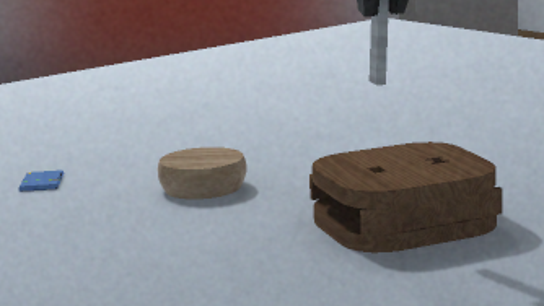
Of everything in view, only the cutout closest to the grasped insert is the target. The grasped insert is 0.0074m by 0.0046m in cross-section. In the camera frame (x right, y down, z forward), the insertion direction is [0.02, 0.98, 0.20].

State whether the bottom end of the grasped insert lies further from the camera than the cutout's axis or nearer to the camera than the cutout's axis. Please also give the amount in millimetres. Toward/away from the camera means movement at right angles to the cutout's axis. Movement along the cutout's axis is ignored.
Can't tell exactly from this view: somewhere between 9.0 mm nearer and 2.0 mm further. I'd look again from closer, or from another side.

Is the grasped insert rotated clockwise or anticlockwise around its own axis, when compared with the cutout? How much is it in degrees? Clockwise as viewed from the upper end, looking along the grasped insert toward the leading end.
Hard to tell from this view: probably between 36° clockwise and 8° anticlockwise. I'd look again from closer, or from another side.

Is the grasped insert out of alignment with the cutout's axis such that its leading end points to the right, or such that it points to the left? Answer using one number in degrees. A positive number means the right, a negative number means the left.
-4

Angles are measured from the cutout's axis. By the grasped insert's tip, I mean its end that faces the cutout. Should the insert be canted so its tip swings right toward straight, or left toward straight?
Right
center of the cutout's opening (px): (377, 169)
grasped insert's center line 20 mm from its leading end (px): (379, 37)
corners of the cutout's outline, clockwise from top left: (367, 168), (379, 166), (387, 170), (375, 172)
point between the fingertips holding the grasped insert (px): (380, 11)
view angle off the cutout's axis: 74°
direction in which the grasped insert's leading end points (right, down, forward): [-0.04, 0.99, 0.15]
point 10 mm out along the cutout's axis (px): (376, 146)
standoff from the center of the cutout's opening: 37.6 mm
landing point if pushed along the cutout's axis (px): (379, 169)
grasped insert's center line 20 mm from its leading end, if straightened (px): (376, 37)
